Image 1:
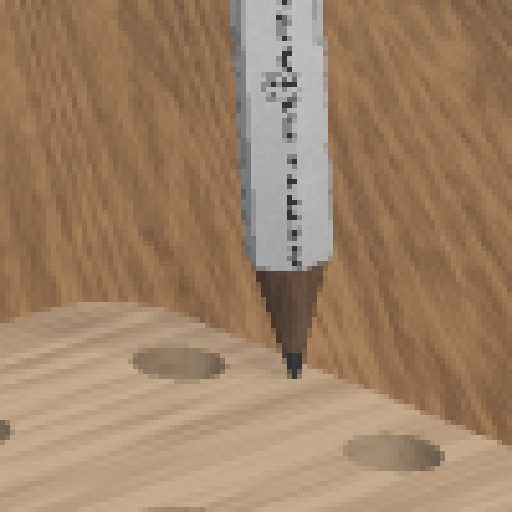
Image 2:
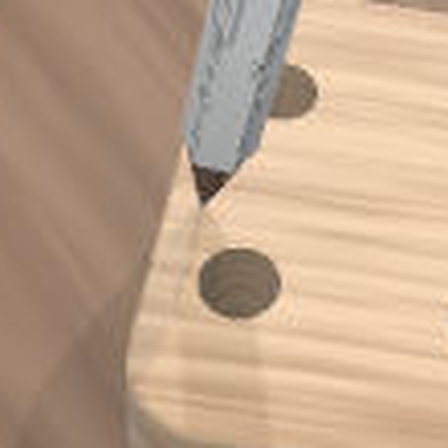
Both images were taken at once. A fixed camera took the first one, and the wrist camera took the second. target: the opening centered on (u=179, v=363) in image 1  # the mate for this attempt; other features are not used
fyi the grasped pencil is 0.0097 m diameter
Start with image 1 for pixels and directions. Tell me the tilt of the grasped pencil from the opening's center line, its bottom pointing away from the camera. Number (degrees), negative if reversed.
4
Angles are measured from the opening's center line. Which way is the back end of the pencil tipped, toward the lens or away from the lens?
Toward the lens
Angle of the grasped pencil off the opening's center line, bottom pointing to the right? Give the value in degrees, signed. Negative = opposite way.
7
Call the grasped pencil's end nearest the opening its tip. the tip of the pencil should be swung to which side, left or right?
left
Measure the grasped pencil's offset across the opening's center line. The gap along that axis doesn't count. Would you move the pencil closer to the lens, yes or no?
No
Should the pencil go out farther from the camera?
Yes
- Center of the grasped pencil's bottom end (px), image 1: (294, 377)
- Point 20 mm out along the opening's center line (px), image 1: (190, 186)
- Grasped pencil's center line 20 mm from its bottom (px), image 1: (286, 204)
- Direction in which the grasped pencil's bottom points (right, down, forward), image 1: [0.07, 0.86, 0.51]
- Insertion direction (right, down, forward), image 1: [-0.05, 0.89, 0.45]
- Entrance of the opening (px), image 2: (239, 282)
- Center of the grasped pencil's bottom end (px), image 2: (203, 202)
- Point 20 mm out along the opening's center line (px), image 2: (244, 187)
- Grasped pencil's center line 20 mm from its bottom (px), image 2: (226, 114)
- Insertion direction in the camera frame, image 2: [-0.10, 0.69, 0.72]
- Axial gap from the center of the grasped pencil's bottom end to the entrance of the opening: 0.2 mm
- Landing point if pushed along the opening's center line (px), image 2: (203, 203)
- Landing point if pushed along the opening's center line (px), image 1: (294, 379)
